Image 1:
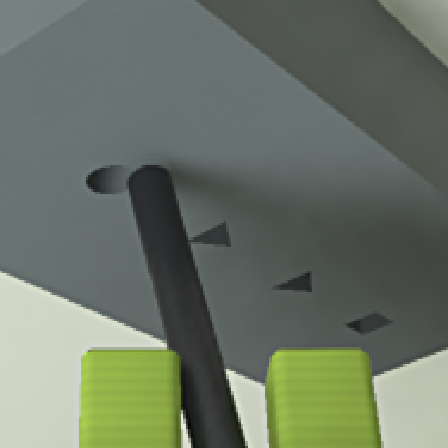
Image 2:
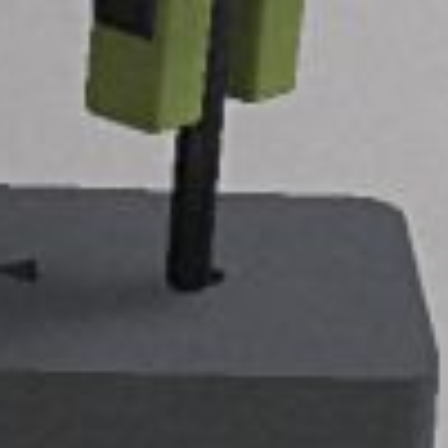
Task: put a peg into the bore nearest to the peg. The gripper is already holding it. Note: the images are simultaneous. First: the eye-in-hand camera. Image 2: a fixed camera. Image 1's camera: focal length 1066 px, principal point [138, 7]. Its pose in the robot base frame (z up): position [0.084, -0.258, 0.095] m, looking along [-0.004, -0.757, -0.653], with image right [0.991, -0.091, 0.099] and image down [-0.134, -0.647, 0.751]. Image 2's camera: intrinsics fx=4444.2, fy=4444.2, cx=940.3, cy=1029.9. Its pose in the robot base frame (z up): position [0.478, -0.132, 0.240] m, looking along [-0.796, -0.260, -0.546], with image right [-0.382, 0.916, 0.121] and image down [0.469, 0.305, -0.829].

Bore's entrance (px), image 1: [112, 180]
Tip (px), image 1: [147, 174]
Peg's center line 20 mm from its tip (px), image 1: [188, 332]
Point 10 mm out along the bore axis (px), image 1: [120, 261]
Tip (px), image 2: [186, 286]
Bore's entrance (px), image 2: [198, 275]
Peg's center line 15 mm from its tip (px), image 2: [196, 168]
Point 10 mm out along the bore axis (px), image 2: [201, 191]
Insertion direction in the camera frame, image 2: [-0.12, 0.83, 0.55]
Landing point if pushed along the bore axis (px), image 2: [186, 289]
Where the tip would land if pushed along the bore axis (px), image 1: [146, 171]
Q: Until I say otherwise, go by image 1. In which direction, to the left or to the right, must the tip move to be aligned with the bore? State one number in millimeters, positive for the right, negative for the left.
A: -4.0
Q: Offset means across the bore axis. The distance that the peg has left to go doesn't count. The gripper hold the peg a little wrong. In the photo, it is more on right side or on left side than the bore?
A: Right side
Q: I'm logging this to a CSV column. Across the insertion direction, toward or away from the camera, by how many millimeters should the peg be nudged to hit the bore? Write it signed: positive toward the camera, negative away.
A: -1.0
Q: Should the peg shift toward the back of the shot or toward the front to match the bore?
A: Toward the back
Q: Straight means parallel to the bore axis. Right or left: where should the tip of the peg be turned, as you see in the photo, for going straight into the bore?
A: right
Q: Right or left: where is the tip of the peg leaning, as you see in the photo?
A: left
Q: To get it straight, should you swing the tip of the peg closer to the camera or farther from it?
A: closer
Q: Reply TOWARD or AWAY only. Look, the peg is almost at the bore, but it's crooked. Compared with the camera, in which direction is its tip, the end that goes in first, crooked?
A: AWAY
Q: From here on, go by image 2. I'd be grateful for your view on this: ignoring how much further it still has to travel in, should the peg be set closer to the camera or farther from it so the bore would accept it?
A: farther
